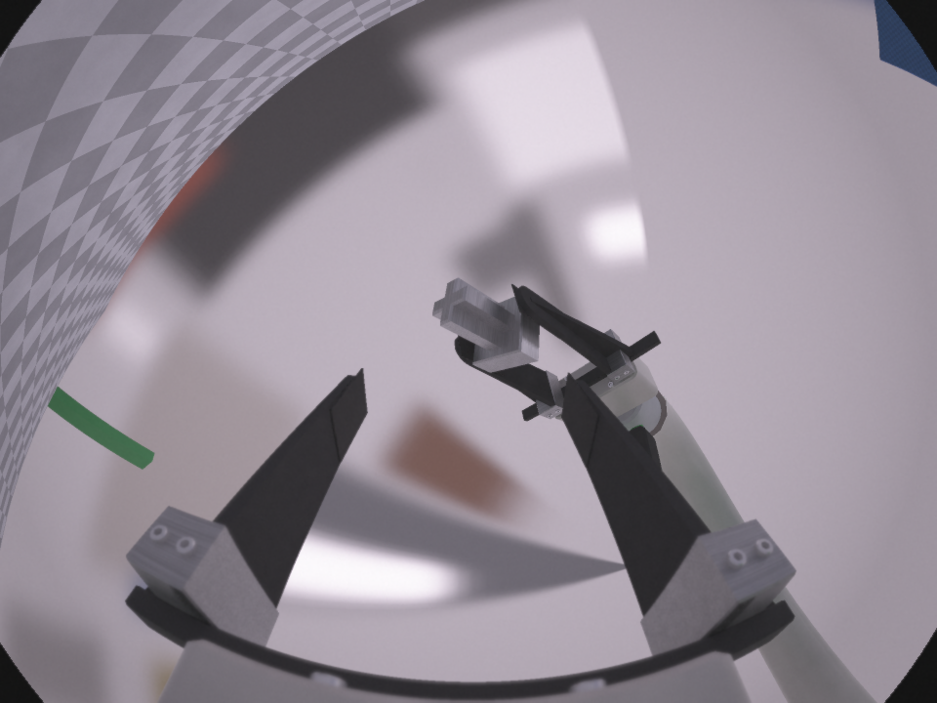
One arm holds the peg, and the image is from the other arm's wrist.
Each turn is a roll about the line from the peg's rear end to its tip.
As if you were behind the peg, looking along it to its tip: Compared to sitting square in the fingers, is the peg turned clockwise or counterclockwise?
Counterclockwise
